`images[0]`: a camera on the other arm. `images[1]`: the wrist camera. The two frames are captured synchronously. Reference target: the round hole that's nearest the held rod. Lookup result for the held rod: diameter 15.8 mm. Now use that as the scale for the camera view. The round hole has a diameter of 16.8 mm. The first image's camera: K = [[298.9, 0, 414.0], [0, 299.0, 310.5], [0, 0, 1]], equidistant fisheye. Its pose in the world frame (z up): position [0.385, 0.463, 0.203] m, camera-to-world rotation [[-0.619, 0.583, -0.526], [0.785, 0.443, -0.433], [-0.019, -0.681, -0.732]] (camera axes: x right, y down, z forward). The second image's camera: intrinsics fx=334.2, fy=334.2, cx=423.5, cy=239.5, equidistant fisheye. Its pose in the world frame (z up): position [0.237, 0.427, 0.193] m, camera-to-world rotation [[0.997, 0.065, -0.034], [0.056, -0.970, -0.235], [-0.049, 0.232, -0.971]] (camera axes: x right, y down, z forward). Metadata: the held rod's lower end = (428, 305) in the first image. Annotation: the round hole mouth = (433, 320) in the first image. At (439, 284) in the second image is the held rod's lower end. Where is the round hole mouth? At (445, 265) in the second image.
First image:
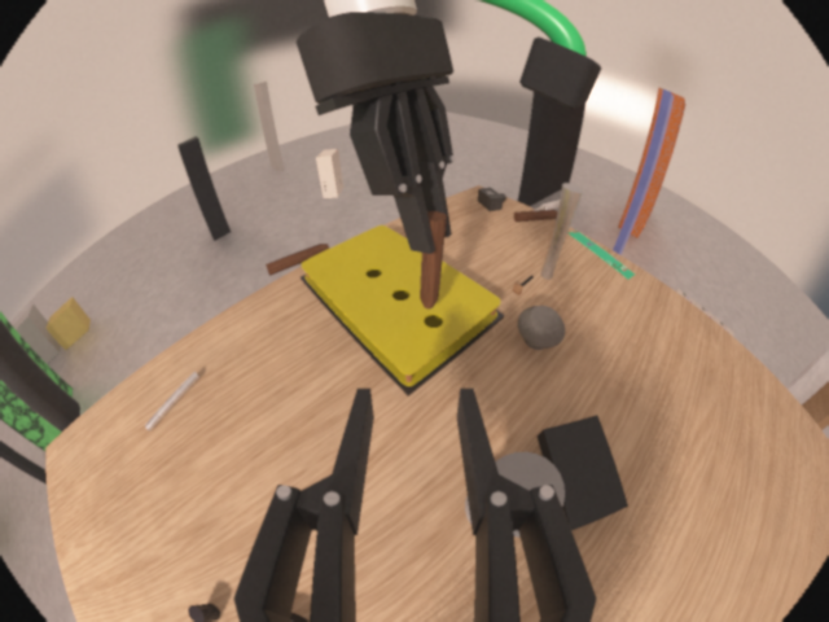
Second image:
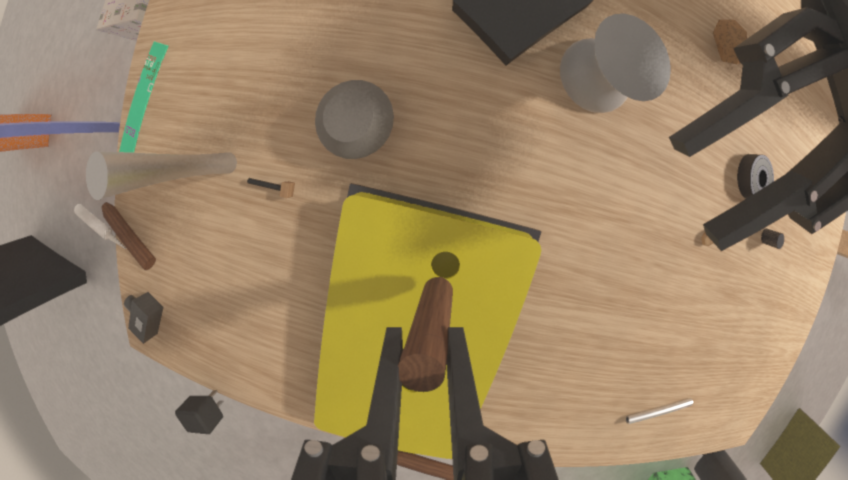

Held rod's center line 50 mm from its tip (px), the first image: (432, 256)
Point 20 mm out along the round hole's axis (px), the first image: (434, 304)
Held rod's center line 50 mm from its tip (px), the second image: (430, 326)
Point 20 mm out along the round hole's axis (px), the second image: (445, 277)
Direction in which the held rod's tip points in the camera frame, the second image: [0.11, -0.22, 0.97]
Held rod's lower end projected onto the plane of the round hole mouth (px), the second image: (439, 277)
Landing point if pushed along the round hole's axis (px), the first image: (428, 314)
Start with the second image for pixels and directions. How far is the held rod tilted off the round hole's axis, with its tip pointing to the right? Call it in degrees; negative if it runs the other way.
4
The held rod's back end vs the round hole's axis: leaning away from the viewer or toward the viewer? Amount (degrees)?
0°
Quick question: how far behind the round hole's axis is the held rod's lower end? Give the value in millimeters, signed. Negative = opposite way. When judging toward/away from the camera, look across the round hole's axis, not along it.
7.5
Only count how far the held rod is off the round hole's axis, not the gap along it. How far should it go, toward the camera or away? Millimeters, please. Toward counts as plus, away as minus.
+7.5 mm
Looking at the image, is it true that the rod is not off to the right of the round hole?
Yes
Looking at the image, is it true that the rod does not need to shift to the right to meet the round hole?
No
